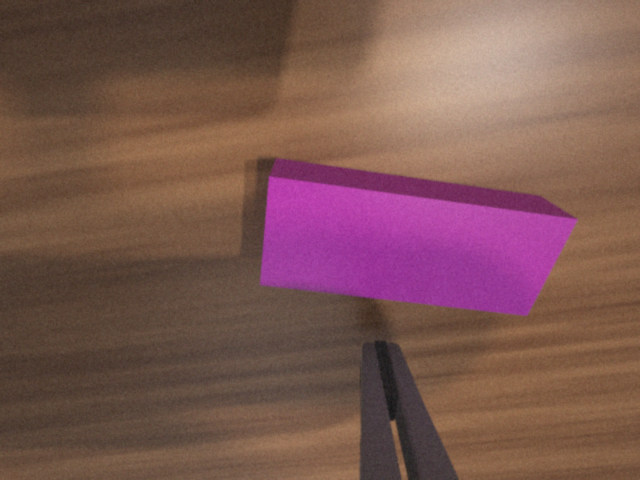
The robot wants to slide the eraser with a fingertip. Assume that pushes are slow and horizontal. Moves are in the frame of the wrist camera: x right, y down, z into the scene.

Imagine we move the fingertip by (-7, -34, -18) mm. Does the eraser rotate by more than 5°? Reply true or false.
true

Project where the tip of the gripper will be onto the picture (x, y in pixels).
(357, 205)

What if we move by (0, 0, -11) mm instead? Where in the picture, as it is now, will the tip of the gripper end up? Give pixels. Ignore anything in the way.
(386, 369)

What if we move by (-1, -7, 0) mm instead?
(373, 324)

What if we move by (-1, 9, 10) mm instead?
(369, 376)

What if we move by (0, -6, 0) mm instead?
(378, 328)
